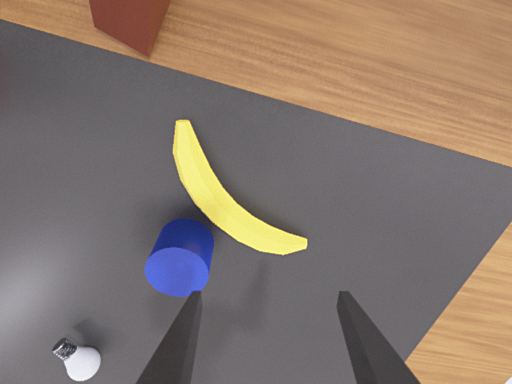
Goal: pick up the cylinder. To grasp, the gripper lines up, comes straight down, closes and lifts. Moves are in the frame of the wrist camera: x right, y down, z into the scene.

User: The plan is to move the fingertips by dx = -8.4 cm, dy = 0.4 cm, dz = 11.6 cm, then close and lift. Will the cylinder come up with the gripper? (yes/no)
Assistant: no
